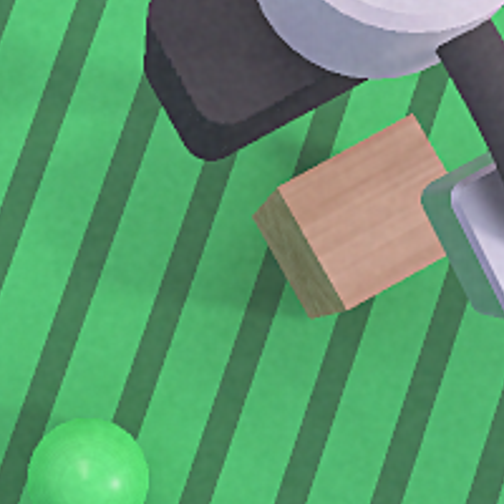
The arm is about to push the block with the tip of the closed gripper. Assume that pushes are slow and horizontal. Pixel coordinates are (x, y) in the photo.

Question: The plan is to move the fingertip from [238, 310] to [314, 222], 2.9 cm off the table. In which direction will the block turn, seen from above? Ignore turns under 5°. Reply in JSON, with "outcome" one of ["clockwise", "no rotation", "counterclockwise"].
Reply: {"outcome": "clockwise"}
